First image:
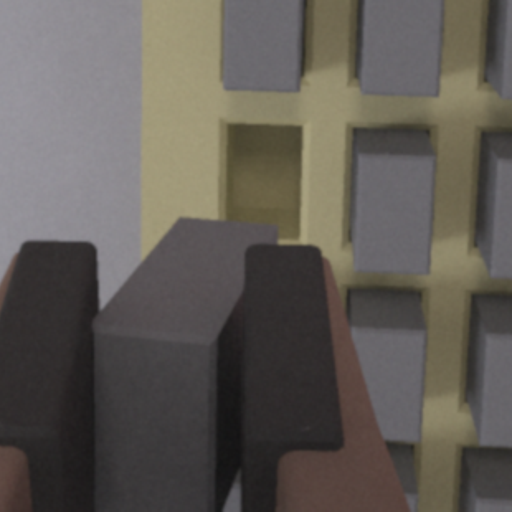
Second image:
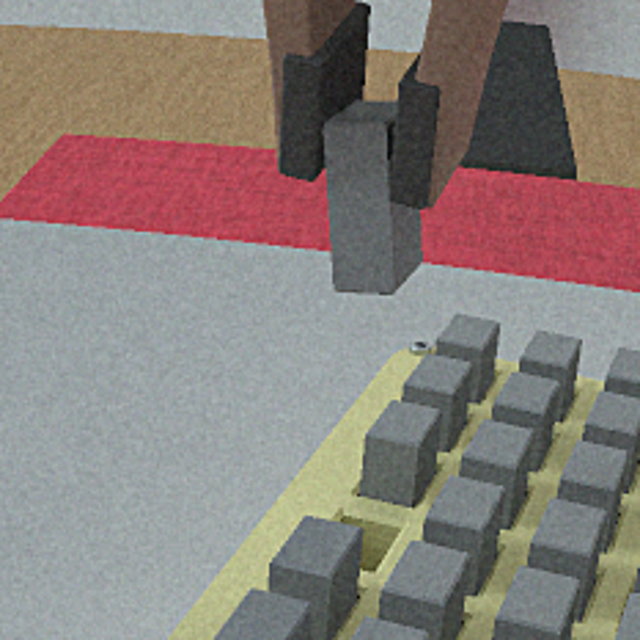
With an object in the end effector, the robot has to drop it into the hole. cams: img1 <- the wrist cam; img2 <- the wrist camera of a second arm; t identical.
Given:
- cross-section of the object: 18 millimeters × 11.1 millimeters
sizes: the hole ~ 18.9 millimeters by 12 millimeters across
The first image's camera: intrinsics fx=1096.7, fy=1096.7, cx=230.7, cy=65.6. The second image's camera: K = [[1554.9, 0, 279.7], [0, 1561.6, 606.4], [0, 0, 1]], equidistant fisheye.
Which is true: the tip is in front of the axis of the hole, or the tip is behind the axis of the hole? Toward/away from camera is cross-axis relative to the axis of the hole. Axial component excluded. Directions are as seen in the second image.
behind
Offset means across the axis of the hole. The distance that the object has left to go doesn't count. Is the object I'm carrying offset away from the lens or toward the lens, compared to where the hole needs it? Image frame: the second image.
It's offset away from the lens.
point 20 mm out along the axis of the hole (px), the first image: (256, 225)
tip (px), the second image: (379, 278)
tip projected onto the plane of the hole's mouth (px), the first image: (255, 168)
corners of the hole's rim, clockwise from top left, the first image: (226, 124), (303, 127), (299, 242), (224, 239)
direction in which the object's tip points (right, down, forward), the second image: [0.07, 0.86, 0.50]
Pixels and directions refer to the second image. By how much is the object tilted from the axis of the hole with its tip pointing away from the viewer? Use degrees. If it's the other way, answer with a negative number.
-2
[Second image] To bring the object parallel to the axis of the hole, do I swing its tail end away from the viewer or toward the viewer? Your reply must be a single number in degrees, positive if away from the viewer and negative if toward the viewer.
-2
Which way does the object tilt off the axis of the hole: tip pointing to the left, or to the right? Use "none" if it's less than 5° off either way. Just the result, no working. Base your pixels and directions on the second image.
right
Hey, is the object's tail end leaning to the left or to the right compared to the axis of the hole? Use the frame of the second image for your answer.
left
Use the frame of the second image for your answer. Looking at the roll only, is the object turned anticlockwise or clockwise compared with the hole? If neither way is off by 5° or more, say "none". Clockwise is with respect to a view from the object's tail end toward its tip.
none
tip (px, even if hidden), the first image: (228, 296)
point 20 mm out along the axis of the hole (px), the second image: (367, 445)
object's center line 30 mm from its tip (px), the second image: (370, 113)
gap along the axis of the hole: 51.8 mm
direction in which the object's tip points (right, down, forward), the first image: [0.21, -0.18, 0.96]
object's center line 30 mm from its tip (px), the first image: (151, 429)
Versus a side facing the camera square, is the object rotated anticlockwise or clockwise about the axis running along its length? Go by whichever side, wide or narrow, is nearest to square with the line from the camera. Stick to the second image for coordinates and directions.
clockwise
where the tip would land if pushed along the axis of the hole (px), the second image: (356, 531)
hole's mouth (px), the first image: (263, 184)
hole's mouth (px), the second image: (358, 538)
